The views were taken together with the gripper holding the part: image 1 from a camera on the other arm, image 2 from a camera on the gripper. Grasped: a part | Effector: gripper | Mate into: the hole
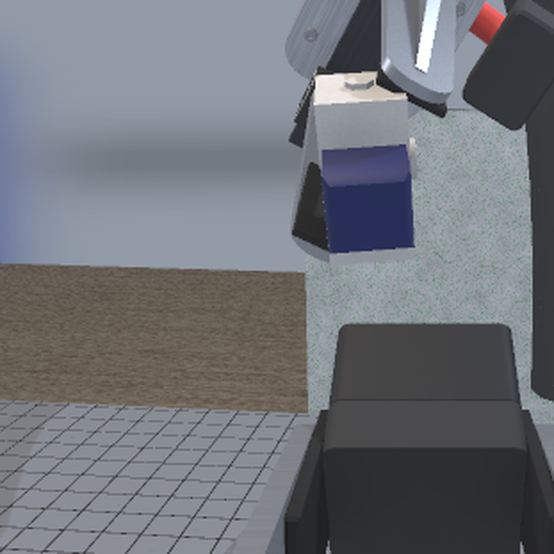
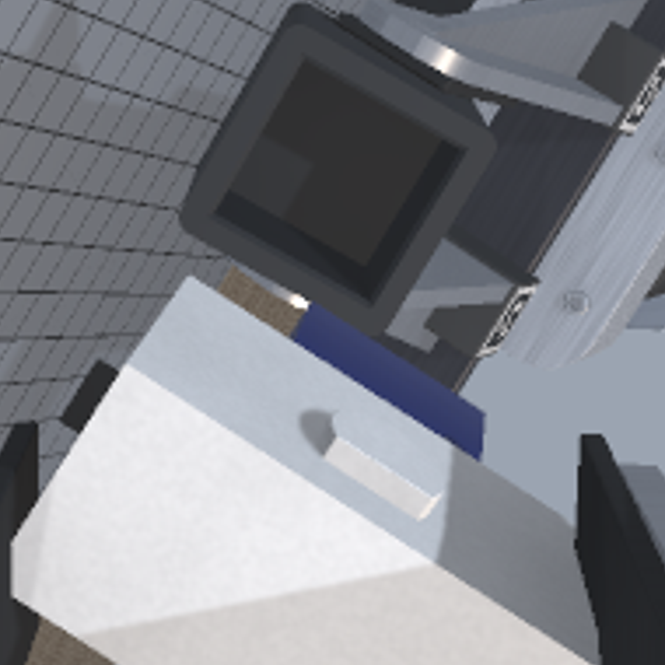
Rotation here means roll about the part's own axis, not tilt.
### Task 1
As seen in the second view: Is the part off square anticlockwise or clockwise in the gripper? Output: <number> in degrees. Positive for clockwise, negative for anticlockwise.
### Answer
31
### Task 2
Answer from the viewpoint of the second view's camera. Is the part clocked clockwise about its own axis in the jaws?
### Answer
yes
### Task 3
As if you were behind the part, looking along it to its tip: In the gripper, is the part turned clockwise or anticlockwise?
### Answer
clockwise
